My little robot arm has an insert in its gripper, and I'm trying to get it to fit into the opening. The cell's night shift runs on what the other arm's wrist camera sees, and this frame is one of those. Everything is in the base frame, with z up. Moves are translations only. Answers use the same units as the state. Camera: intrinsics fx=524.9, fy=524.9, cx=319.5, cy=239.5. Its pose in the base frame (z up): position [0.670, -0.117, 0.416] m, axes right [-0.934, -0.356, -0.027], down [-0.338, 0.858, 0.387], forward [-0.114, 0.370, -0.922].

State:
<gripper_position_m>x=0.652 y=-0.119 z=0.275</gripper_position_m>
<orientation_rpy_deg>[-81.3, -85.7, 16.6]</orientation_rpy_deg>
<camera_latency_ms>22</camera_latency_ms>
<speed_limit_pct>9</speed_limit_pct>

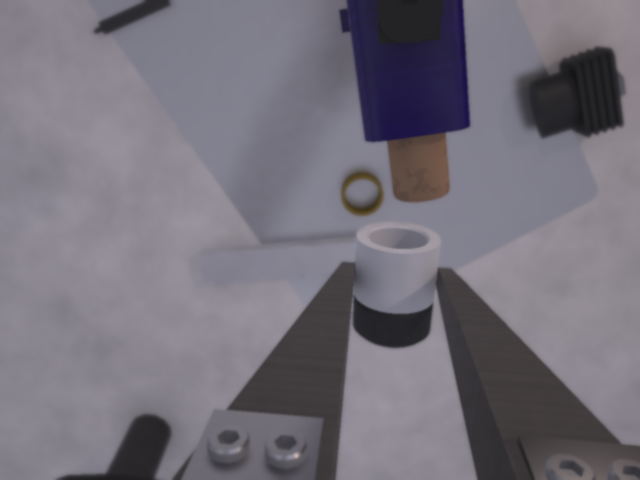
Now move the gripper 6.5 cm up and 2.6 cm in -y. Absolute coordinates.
x=0.652 y=-0.145 z=0.340

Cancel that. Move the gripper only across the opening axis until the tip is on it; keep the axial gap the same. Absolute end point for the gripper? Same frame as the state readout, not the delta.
x=0.657 y=-0.117 z=0.270
